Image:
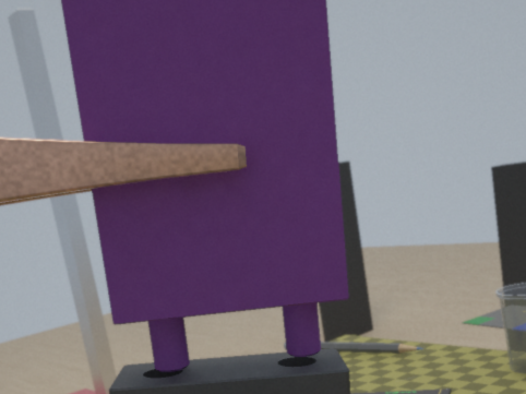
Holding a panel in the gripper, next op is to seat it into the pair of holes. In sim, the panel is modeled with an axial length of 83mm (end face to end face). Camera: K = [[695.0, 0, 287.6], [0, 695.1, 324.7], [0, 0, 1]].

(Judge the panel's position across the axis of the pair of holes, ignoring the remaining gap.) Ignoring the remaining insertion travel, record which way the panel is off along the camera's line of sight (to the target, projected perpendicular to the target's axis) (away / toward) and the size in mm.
Away, 2.7 mm
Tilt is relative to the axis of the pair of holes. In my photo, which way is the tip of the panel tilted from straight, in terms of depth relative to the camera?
Away from the camera
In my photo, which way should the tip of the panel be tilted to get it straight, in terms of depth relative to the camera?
Toward the camera
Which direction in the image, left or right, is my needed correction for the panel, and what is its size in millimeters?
Left, 2.0 mm
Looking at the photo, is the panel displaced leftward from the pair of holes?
No
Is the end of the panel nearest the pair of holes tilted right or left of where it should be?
right
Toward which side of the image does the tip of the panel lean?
Right
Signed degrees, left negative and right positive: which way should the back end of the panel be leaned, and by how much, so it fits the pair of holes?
+2°
